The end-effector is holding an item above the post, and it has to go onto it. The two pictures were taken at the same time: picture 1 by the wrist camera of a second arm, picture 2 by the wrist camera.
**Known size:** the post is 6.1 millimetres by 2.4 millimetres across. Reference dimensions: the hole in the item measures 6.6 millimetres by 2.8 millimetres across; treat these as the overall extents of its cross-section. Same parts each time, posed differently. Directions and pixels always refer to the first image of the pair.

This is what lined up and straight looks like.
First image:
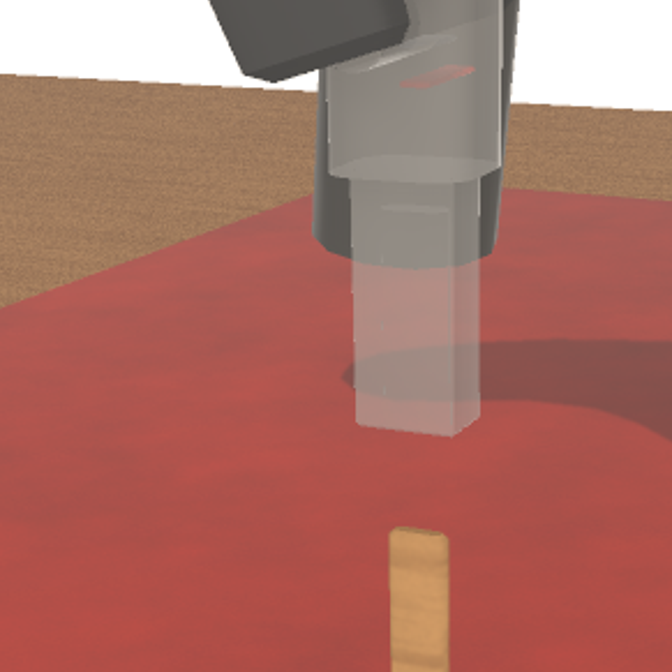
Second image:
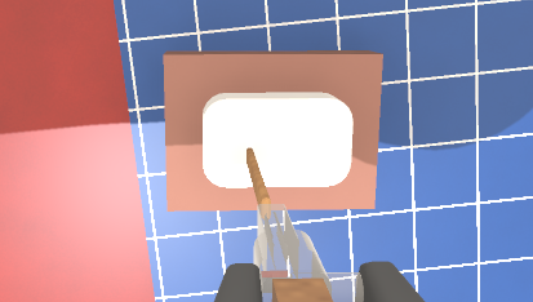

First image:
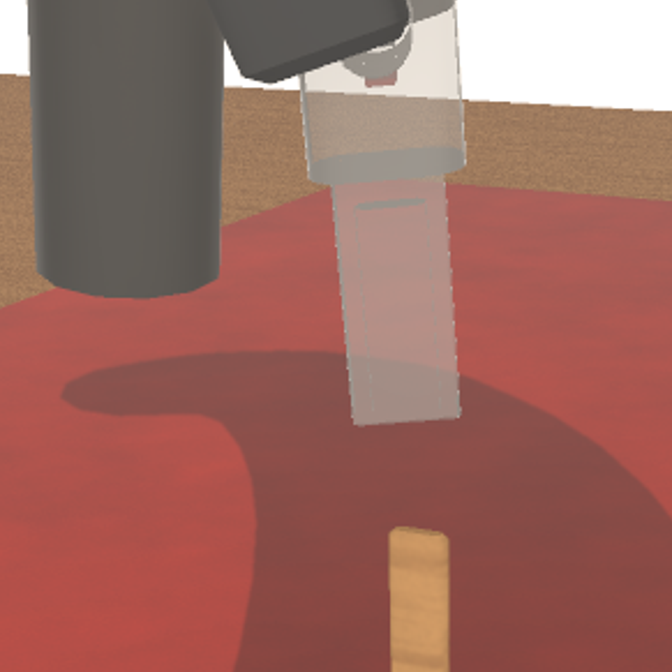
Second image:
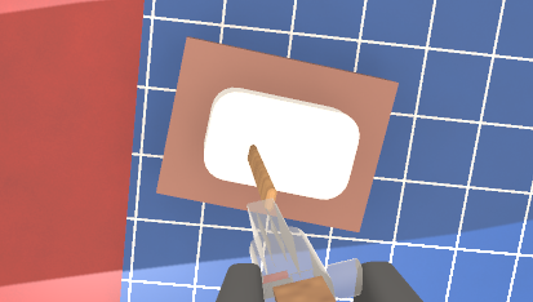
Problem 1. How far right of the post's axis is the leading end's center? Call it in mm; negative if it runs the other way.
-1.0

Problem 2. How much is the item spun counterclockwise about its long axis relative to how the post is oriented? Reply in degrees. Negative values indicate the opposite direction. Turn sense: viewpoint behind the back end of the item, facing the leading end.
24

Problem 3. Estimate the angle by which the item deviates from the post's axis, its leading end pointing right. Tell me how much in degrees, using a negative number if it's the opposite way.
4

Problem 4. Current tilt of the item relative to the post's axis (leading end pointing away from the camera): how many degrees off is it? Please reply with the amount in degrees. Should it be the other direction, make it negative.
3

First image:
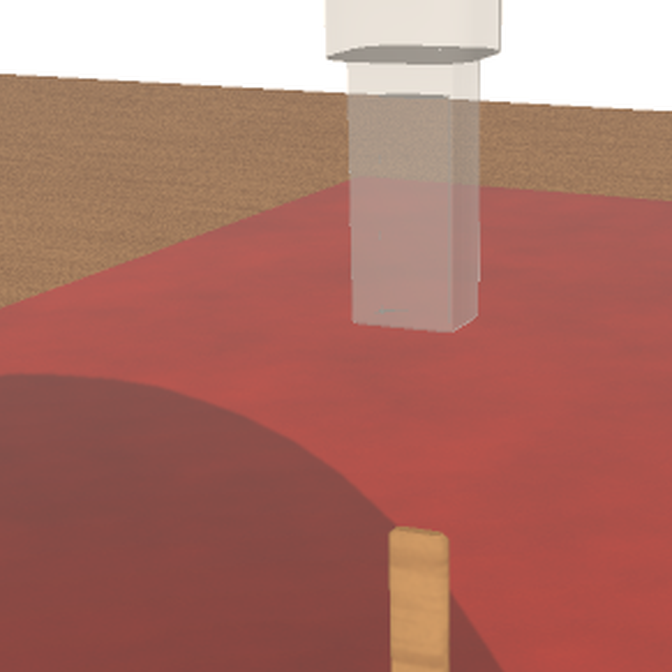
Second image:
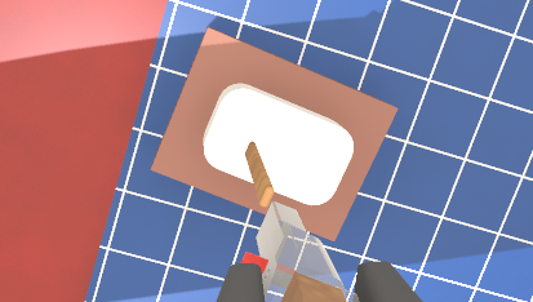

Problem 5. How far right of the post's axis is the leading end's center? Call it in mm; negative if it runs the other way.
-0.1

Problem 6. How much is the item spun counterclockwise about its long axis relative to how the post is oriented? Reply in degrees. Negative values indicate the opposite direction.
0

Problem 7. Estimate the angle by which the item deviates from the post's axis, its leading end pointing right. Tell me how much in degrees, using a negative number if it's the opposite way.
0

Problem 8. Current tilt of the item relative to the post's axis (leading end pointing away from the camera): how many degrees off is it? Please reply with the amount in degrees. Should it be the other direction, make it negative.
0

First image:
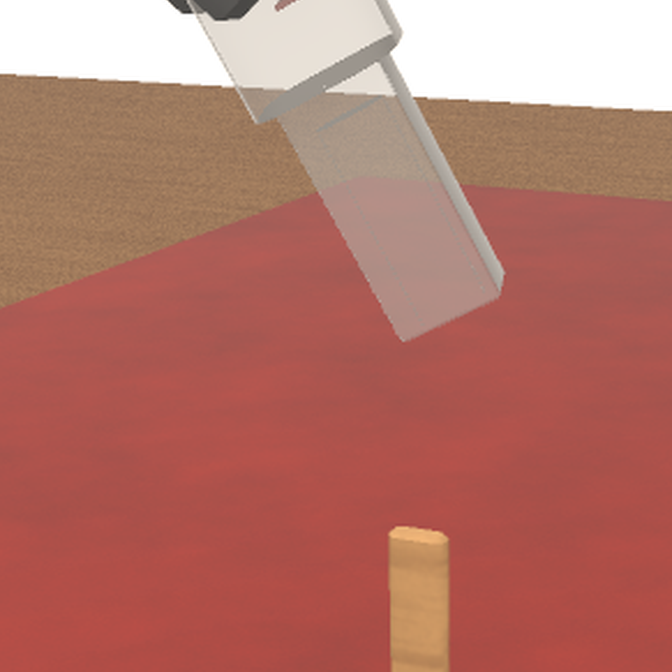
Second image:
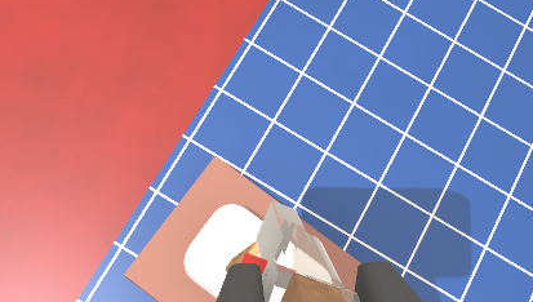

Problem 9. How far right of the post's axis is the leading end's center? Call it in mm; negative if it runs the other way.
3.5

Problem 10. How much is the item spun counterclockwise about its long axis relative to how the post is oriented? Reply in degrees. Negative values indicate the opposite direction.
16

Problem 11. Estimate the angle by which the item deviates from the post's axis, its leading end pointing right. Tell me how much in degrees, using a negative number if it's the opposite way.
27

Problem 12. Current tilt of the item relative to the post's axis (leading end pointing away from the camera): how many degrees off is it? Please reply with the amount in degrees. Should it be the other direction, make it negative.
2

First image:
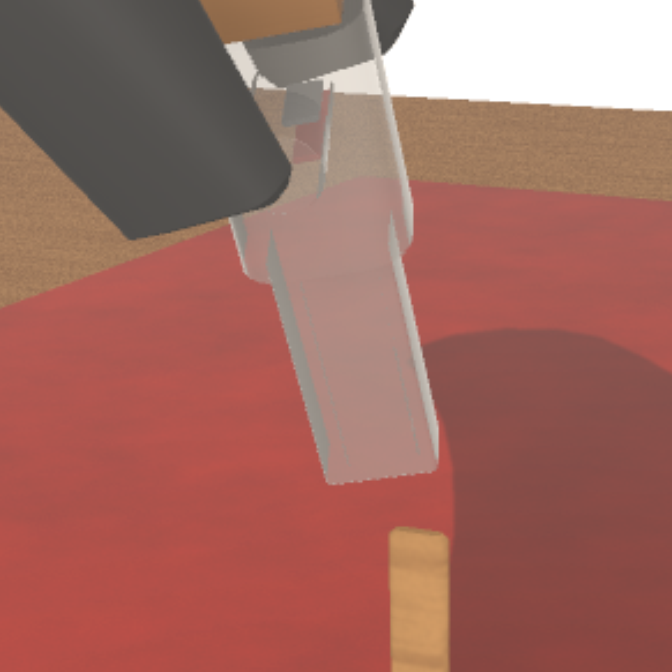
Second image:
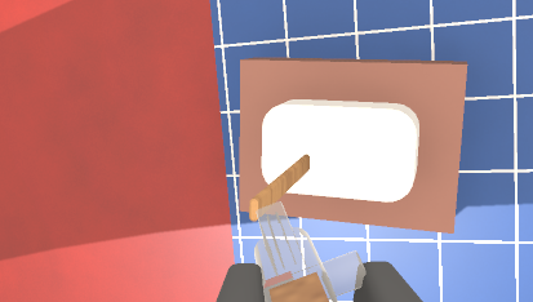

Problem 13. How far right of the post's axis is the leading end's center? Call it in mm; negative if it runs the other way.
-3.2

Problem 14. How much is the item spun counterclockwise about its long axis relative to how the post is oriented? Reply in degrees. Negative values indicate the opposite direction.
21

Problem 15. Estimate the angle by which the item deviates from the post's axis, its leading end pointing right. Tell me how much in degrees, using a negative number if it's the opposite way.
10

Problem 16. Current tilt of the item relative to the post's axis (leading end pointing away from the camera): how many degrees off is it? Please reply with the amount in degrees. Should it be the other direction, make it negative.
20

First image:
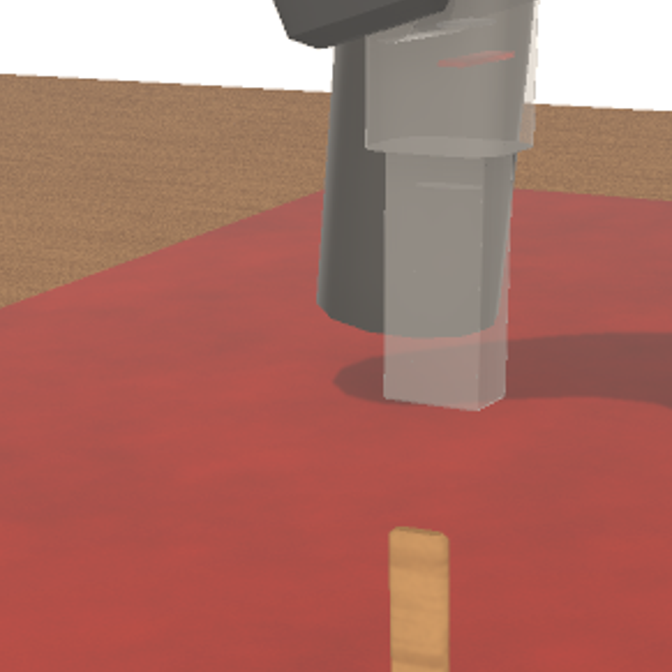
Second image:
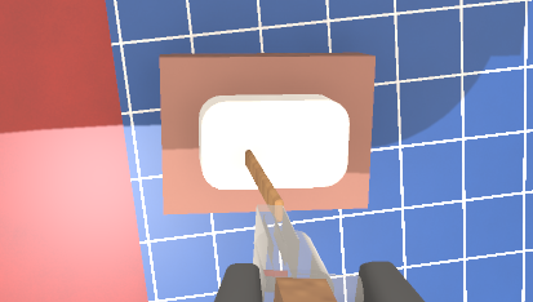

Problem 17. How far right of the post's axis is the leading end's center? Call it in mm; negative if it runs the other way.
2.6

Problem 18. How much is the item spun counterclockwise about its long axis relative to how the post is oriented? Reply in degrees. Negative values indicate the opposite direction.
-4

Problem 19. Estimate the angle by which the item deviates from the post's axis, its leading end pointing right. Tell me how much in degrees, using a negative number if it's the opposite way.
-1

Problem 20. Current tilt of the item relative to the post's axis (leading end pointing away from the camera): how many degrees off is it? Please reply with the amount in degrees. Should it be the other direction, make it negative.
-2
